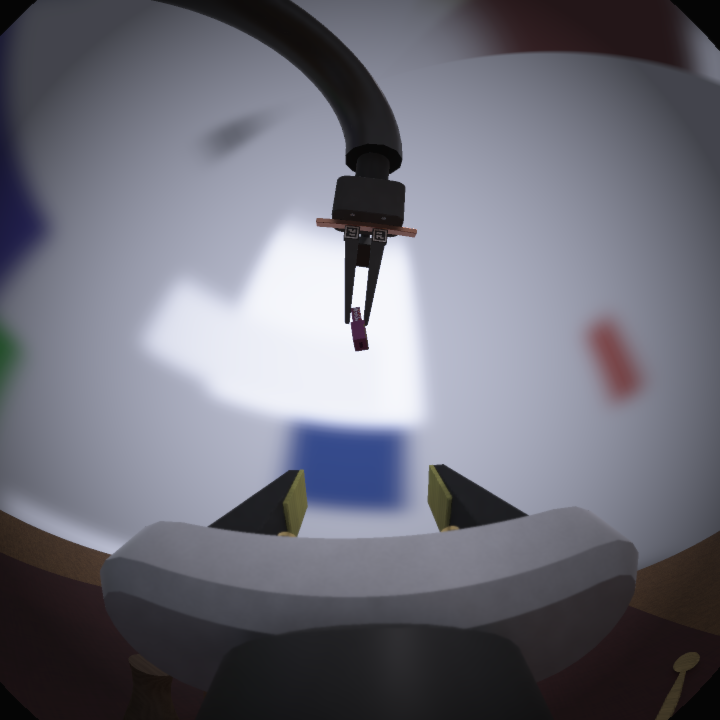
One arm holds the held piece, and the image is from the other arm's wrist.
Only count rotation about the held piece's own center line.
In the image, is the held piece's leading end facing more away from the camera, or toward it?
toward

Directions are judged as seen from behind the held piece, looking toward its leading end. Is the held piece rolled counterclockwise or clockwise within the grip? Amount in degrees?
clockwise, 12 degrees
